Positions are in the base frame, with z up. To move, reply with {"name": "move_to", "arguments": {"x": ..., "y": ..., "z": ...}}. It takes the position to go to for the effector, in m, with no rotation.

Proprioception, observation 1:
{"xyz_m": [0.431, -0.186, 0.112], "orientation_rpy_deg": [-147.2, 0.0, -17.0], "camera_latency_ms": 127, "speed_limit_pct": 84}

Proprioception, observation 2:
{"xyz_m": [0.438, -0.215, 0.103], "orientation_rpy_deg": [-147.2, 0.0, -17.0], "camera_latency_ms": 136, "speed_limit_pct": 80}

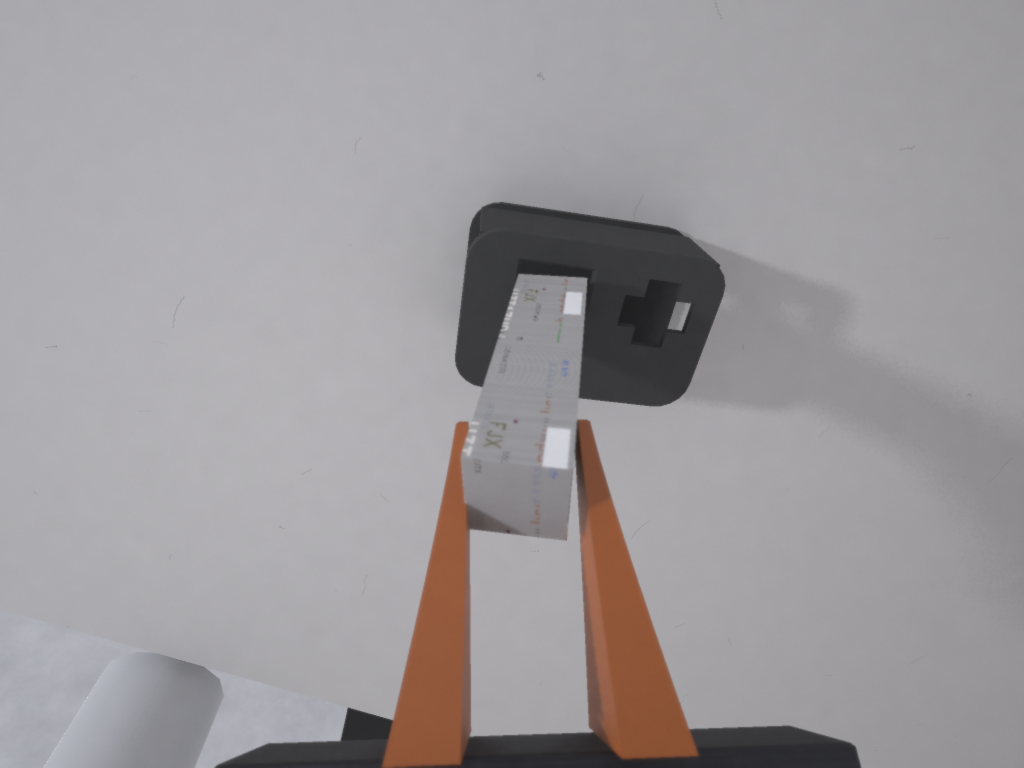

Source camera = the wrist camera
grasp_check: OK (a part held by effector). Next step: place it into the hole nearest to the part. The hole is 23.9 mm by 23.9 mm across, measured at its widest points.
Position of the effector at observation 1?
[0.431, -0.186, 0.112]
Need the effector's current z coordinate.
0.103 m
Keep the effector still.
{"name": "move_to", "arguments": {"x": 0.438, "y": -0.215, "z": 0.103}}
